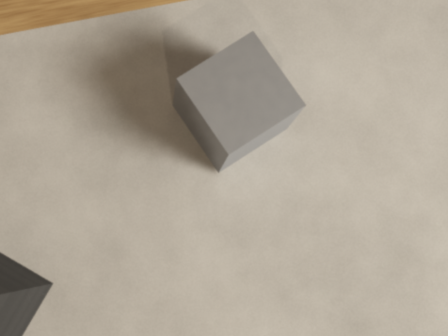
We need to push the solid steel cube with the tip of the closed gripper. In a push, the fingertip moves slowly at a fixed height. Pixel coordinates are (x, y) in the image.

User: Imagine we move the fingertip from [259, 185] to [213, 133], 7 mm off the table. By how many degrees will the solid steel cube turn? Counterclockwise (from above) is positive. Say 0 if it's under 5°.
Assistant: -39
